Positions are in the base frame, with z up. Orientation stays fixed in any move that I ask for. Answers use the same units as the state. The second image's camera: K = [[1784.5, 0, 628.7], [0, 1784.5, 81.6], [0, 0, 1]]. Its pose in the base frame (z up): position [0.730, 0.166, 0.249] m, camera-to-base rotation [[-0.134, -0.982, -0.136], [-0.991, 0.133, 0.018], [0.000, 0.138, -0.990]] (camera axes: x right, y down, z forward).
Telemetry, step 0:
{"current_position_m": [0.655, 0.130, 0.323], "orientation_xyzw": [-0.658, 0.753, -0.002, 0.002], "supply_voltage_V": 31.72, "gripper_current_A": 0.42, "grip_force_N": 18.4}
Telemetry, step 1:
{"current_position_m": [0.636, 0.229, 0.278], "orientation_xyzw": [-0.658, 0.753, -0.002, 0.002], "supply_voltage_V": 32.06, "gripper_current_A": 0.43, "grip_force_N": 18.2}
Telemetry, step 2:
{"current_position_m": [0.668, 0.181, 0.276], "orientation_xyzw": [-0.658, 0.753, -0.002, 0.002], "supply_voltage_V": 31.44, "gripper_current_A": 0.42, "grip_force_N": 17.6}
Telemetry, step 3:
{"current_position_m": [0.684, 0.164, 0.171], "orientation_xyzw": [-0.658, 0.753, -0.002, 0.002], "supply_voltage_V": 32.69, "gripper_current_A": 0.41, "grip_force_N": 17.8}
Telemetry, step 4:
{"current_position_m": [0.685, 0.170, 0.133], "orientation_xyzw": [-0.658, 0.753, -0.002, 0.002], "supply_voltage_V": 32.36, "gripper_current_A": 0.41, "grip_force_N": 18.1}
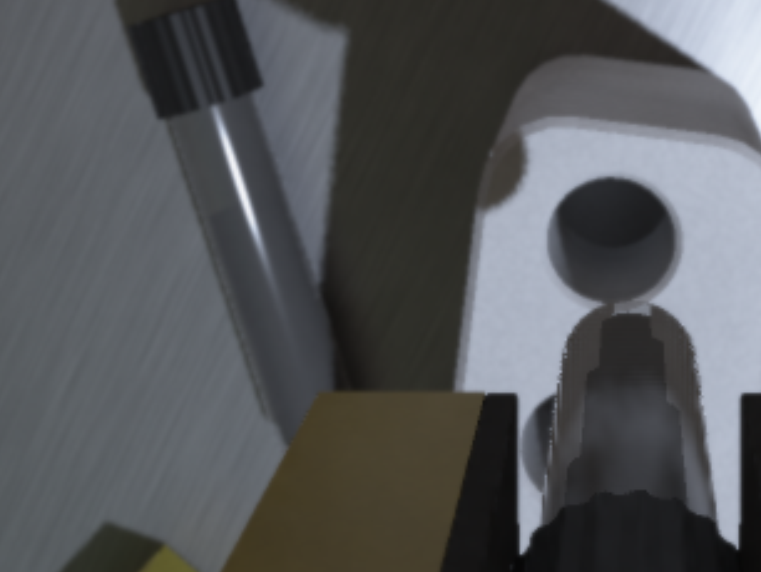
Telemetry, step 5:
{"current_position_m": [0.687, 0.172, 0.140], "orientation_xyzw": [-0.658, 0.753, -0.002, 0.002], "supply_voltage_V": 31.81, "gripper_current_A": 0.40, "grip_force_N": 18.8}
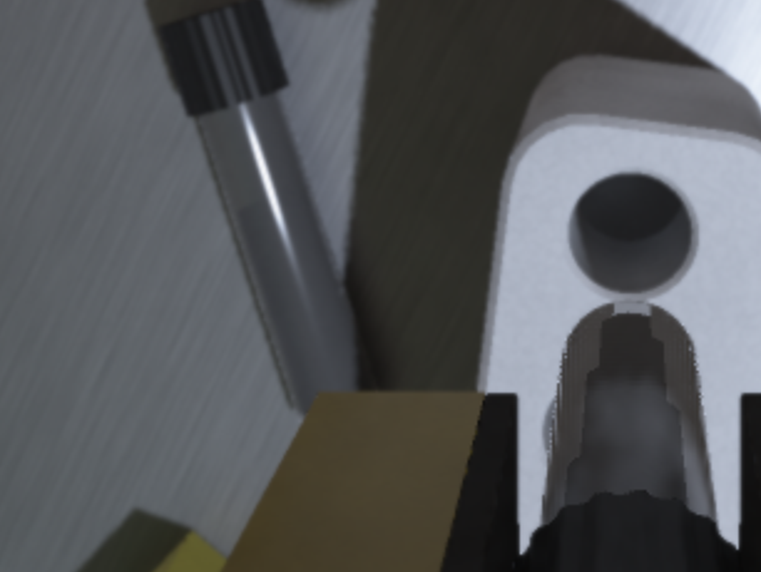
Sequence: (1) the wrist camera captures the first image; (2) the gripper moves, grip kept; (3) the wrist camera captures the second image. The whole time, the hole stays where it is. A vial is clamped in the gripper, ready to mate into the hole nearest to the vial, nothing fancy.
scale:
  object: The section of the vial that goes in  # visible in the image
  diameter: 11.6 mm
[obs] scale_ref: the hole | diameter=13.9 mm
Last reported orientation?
[-0.658, 0.753, -0.002, 0.002]

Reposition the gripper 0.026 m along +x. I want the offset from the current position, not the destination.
[0.026, 0.000, 0.000]

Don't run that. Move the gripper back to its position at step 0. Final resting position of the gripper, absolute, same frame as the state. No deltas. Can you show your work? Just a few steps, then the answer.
Now at [0.687, 0.172, 0.140]
Move by [-0.032, -0.042, 0.183]
x: 0.687 - 0.032 = 0.655
y: 0.172 - 0.042 = 0.130
z: 0.140 + 0.183 = 0.323
Final answer: [0.655, 0.130, 0.323]

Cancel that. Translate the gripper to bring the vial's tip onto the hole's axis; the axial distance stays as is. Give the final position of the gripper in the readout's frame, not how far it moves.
[0.687, 0.172, 0.140]
